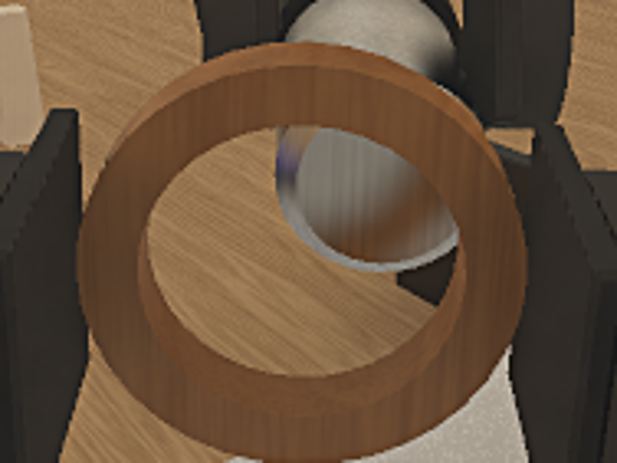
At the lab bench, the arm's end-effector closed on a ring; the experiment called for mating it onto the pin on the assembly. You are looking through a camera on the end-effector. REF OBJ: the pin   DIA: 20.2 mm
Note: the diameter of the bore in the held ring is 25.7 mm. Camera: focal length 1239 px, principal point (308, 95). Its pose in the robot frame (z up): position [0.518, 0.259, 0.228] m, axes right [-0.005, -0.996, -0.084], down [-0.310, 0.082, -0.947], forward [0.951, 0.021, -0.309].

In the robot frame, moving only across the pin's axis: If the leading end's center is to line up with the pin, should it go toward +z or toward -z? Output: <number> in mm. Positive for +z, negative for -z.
-1

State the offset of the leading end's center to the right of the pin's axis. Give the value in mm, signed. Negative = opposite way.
-8

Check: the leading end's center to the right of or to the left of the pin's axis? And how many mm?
Left, 8 mm

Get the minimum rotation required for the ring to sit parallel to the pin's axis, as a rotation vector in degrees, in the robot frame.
[0, -1, 1]

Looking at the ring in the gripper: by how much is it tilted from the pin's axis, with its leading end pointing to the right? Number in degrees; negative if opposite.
+1

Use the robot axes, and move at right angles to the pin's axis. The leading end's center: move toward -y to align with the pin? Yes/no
Yes

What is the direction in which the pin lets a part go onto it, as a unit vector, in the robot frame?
[1.00, 0.00, 0.06]

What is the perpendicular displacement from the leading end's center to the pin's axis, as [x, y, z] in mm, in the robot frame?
[0.0, -7.6, -0.6]
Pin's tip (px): (385, 185)
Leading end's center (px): (302, 243)
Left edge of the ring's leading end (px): (92, 258)
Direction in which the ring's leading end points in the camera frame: [0.02, -0.35, 0.94]
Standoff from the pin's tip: 11 mm
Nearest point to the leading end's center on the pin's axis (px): (394, 241)
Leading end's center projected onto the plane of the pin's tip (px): (302, 186)
